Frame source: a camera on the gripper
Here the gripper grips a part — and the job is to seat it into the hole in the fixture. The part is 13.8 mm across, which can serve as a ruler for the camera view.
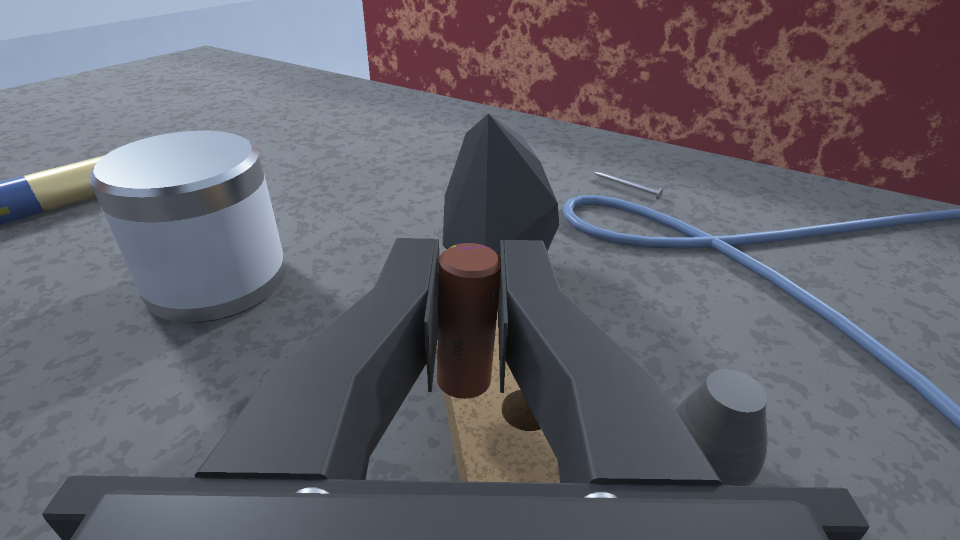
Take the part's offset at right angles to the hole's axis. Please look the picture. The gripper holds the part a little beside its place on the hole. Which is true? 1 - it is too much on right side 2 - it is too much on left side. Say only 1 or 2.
2
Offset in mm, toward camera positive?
1.4 mm
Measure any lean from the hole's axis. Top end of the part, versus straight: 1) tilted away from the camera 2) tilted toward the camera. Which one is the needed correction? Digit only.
2
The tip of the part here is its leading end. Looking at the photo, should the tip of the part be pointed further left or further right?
It should be pointed further right.
